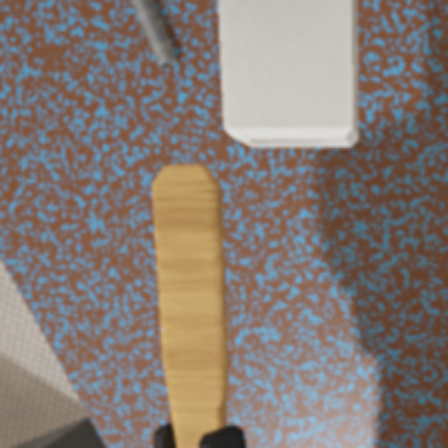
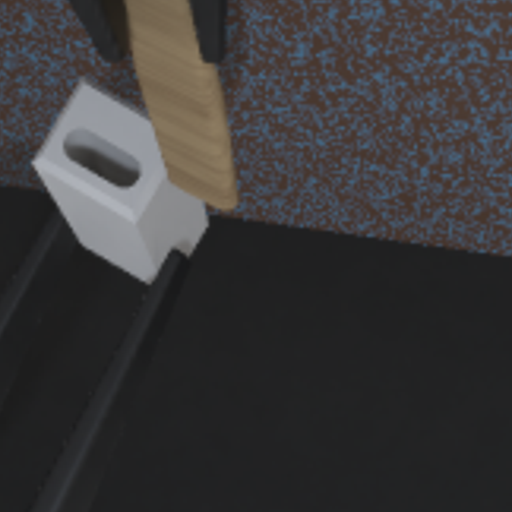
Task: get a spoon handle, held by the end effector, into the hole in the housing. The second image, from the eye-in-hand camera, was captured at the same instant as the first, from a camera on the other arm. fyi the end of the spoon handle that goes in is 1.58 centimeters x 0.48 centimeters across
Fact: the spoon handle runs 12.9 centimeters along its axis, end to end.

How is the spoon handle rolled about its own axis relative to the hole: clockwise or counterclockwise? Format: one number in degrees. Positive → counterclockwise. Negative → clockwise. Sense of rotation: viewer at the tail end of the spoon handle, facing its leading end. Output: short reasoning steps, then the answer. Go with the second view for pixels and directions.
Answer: Across its leading end, its midline runs from (185, 184) to (225, 204)
Matched to the hole, that would run from (185, 183) to (224, 206)
So it's rolled about 4° counterclockwise
Answer: 4

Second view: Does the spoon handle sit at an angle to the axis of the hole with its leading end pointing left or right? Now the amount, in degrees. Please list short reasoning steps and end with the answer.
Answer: Leading end at (205, 194)
50 mm back along its center line: (174, 61)
If it were straight, that would be at (174, 61)
The difference has a component of 0.0 px right
At about 6.43 px/mm, that's 0.0 / 6.43 = 0.0 mm
Its tail end leans asin(0.0 / 50) = 0° that way
Answer: 0°

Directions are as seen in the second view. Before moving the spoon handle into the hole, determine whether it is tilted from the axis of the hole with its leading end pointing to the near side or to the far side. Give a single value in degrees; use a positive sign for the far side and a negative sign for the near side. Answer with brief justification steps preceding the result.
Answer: Leading end at (205, 194)
50 mm back along its center line: (174, 61)
If it were straight, that would be at (174, 61)
The difference has a component of 0.0 px to the far side
At about 6.38 px/mm, that's 0.0 / 6.38 = 0.0 mm
Its tail end leans asin(0.0 / 50) = 0° that way
Answer: 0

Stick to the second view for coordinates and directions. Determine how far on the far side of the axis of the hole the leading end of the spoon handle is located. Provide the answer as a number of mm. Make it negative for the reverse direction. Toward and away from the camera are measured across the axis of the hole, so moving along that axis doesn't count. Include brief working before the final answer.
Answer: The second view: leading end at (205, 194), hole at (102, 158)
The first view: leading end at (185, 165), hole at (292, 141)
Let g be the gap along the axis, d the offset away from the second view's camera, and s the offset to the right in the second view
s ≈ 18.0 mm
In the second view it looks -14.4 mm out along the axis: 0.45 g + 0.89 d - 0.08 s = -14.4
In the first view it looks 5.4 mm out along the axis: 0.99 g + 0.06 d + 0.09 s = 5.4
Solving: g = 4.8 mm, d = -17.0 mm
Answer: -17.0

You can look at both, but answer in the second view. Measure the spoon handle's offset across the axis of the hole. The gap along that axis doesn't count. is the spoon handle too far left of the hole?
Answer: no

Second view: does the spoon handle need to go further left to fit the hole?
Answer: yes
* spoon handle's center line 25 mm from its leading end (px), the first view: (191, 278)
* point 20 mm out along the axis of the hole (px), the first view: (295, 235)
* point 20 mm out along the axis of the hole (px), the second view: (81, 111)
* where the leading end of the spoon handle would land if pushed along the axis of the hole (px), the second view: (207, 203)
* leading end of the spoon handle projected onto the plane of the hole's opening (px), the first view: (184, 143)

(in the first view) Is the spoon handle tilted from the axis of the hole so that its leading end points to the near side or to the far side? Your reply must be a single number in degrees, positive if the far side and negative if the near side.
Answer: 0

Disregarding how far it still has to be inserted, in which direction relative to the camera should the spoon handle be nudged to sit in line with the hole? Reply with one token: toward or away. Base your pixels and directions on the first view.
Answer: toward

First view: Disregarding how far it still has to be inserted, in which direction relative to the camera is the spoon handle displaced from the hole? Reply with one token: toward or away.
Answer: away
